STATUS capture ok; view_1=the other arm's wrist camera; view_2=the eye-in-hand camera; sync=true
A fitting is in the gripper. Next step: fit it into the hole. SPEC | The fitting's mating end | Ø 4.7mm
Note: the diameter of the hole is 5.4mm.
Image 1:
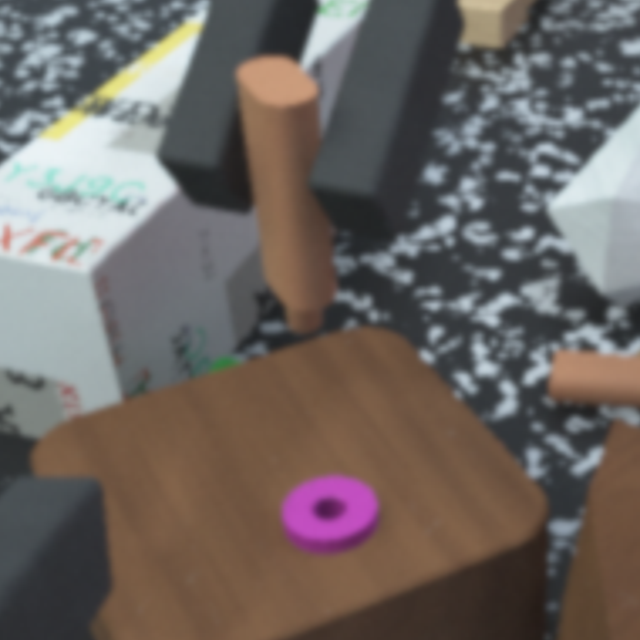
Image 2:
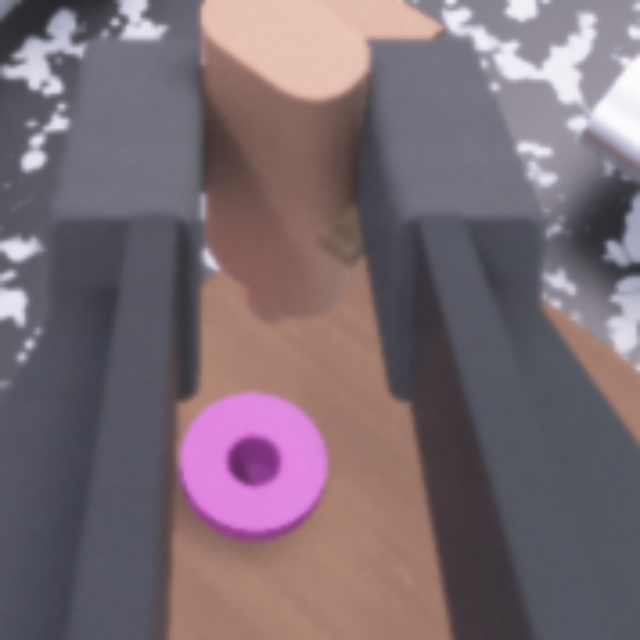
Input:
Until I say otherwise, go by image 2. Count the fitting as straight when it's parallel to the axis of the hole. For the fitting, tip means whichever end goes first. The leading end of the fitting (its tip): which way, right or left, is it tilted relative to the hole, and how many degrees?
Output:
Right, 2°

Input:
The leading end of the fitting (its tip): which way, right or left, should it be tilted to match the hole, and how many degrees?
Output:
Left, 2°

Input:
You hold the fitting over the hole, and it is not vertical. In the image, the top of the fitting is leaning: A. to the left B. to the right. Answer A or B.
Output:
A

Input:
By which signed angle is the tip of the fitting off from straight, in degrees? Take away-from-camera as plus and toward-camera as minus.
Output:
-2°

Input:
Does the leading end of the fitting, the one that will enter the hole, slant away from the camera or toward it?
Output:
toward

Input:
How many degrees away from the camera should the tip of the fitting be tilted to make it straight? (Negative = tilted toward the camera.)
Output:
2°
